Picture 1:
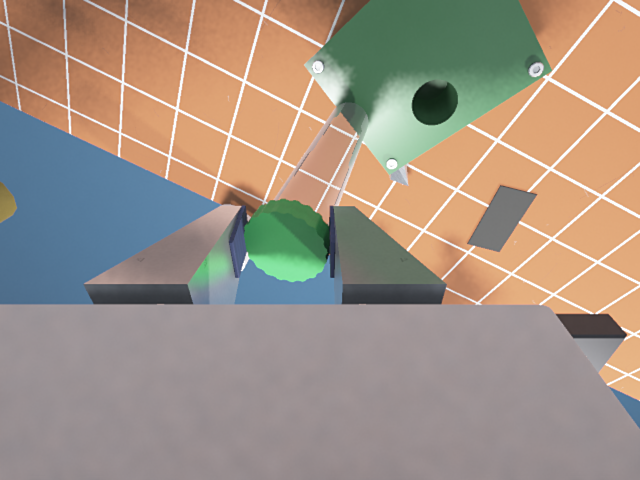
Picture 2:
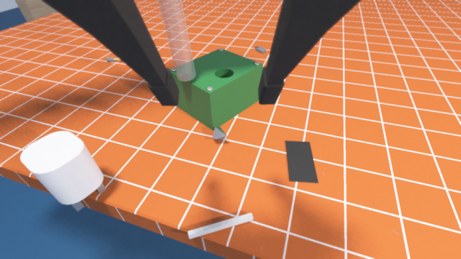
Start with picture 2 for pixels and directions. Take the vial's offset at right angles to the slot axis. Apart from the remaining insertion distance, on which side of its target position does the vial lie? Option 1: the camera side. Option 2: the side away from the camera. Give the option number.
1
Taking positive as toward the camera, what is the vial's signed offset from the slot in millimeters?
+8.7 mm
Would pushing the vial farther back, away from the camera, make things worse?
No
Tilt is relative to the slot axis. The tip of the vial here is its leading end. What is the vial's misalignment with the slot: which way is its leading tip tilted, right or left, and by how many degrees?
Right, 3 degrees
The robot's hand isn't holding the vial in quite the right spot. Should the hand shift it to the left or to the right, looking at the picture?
It should shift it to the right.
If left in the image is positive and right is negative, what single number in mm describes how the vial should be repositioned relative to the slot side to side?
-43.5 mm
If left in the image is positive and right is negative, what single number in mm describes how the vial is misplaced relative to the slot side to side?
+43.5 mm
